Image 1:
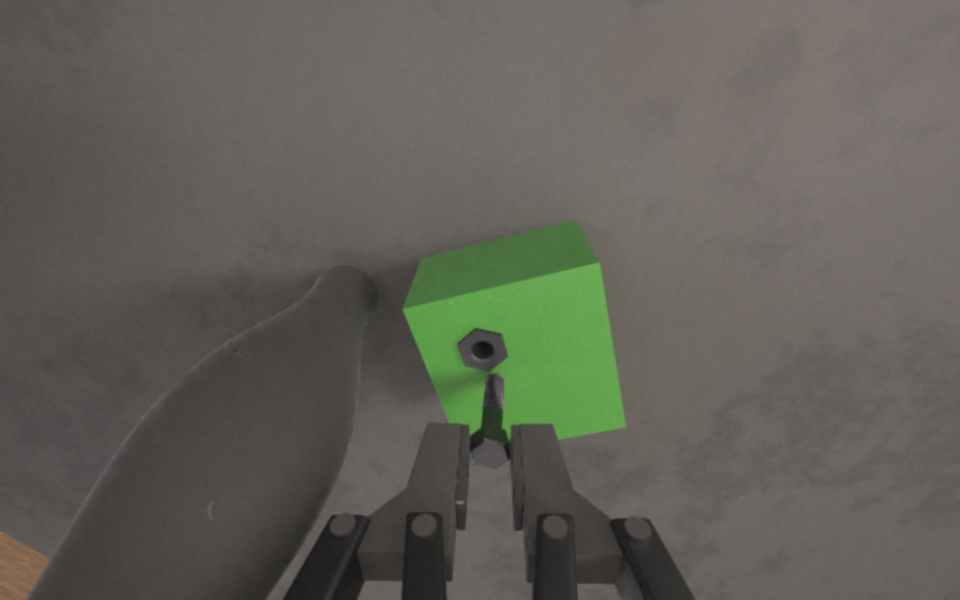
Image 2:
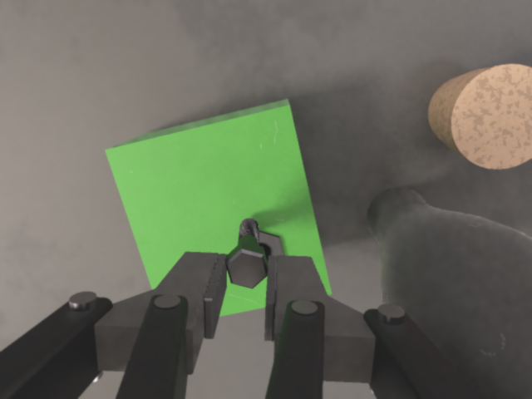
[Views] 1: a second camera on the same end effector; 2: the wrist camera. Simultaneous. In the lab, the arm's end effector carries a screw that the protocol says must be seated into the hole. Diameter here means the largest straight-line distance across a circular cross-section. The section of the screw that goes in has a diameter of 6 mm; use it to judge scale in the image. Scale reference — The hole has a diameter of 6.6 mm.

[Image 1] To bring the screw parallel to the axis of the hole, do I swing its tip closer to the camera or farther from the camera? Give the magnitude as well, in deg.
0°

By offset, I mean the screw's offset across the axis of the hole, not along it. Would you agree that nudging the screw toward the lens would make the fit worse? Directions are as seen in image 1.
No

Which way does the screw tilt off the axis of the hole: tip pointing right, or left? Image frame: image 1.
Right

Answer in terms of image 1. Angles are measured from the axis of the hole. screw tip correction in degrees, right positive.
-3
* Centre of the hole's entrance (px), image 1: (482, 351)
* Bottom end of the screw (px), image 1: (495, 380)
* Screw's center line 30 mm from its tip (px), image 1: (489, 455)
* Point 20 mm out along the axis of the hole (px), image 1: (481, 395)
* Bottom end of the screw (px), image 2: (249, 226)
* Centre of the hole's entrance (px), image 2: (261, 253)
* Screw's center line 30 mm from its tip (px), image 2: (246, 270)
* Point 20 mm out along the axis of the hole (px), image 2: (257, 283)
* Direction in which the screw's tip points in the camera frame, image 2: [-0.02, -0.27, 0.96]
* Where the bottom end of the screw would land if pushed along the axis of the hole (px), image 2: (249, 224)
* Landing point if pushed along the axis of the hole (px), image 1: (494, 376)
